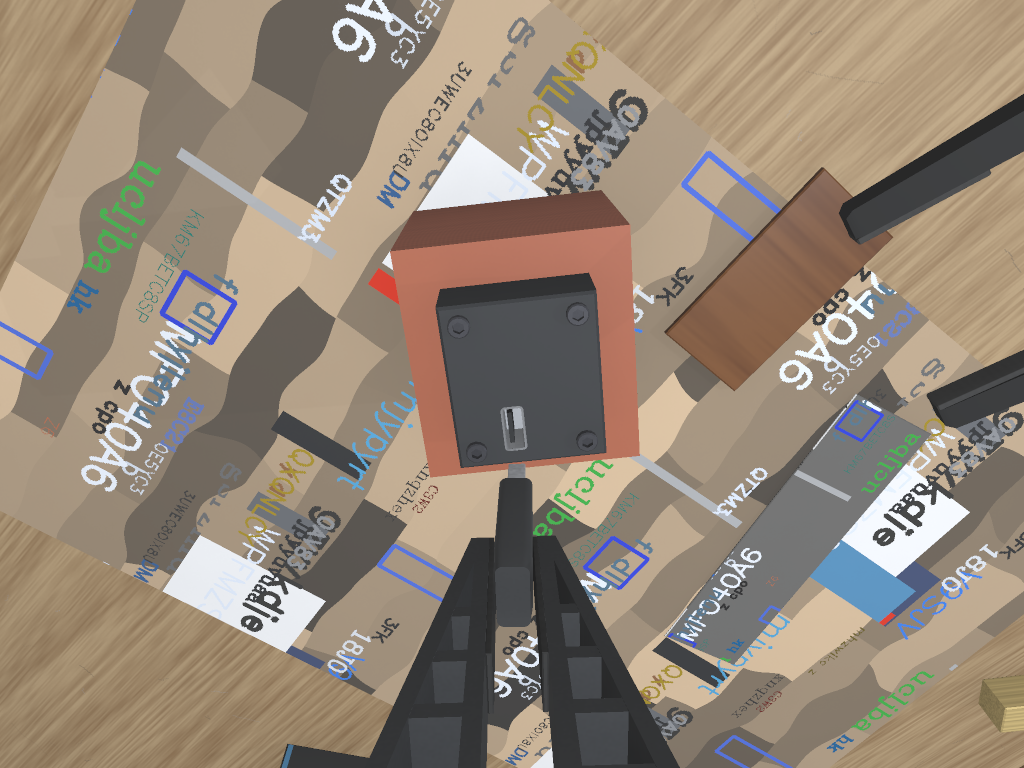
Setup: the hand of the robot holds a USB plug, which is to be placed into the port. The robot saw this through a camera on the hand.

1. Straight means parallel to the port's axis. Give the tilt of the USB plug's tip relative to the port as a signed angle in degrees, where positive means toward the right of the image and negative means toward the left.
+2°
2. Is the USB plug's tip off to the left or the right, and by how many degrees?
The right, 2°
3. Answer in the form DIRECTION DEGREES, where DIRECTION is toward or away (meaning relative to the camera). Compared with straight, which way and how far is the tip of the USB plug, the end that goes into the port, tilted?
away 2
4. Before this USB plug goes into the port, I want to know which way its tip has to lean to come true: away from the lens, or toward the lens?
Toward the lens
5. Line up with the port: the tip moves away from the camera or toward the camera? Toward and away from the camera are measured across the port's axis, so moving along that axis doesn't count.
Toward
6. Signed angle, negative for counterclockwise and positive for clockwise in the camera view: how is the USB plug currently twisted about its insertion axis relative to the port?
5°
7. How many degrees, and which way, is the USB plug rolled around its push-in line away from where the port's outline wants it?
5° clockwise.
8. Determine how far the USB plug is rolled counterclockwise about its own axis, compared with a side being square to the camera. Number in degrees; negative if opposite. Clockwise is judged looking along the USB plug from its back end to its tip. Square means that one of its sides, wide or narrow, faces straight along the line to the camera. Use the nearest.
3
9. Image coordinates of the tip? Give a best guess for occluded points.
[517, 483]
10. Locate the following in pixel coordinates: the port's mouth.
[514, 428]
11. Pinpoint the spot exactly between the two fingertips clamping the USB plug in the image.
[514, 560]
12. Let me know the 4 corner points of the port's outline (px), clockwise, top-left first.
[502, 409], [520, 407], [525, 447], [507, 449]
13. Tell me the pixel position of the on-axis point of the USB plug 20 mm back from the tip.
[515, 524]
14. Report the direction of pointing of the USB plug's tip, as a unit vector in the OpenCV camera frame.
[0.03, -0.38, 0.92]
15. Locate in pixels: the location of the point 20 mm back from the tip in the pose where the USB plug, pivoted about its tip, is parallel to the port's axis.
[519, 526]
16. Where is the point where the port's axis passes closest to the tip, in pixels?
[515, 454]
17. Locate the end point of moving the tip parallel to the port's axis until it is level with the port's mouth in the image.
[516, 455]
